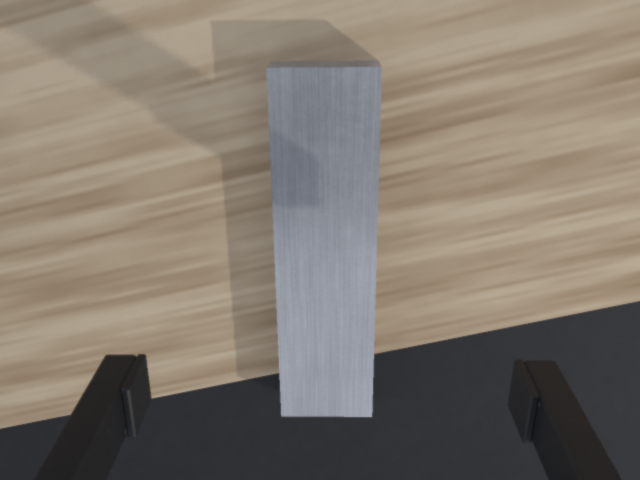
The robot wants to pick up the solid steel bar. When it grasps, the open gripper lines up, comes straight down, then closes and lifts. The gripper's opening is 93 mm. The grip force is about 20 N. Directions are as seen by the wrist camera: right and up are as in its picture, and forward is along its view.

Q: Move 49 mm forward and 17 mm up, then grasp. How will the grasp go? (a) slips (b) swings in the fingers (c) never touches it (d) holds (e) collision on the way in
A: d
